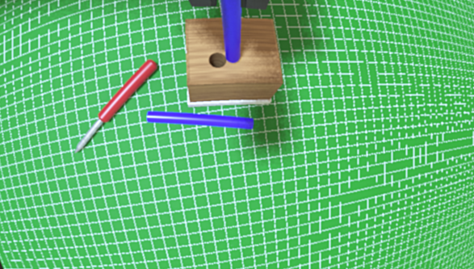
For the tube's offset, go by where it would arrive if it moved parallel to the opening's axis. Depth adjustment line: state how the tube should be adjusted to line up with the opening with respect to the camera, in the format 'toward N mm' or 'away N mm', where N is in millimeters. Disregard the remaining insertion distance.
toward 4 mm
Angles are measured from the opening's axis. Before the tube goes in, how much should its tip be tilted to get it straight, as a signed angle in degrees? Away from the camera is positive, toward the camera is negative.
-4°
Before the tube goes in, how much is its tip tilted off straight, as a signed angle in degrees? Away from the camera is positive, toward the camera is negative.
+4°
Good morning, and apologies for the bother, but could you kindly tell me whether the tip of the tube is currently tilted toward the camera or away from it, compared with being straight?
Away
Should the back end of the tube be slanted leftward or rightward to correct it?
It should be slanted rightward.
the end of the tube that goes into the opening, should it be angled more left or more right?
left
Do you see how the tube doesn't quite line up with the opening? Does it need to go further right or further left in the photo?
It needs to go further left.
